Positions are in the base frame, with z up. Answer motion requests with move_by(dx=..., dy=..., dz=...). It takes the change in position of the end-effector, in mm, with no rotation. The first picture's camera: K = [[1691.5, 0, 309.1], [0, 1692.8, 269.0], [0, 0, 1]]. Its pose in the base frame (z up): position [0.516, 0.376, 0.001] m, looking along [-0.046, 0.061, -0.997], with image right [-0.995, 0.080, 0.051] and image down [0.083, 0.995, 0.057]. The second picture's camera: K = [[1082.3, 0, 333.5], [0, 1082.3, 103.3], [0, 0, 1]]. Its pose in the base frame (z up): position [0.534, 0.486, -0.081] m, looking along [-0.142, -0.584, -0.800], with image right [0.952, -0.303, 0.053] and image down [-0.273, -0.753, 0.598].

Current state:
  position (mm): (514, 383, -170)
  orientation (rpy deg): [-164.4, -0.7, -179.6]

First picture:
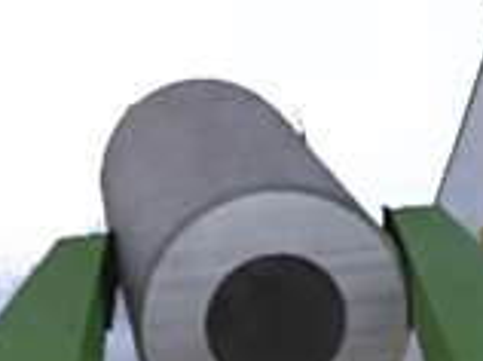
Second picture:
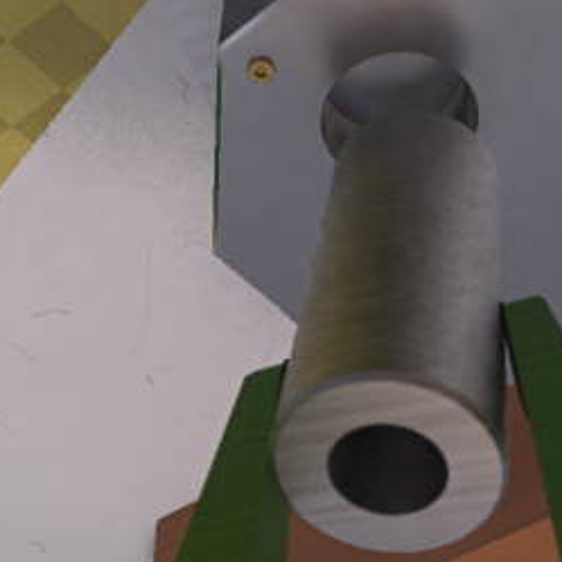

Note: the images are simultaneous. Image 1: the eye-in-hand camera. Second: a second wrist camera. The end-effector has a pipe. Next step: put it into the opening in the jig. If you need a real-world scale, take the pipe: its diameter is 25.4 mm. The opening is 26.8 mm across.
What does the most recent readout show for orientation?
[-164.4, -0.7, -179.6]
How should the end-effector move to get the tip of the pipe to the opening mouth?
move_by(dx=-1, dy=-2, dz=-19)
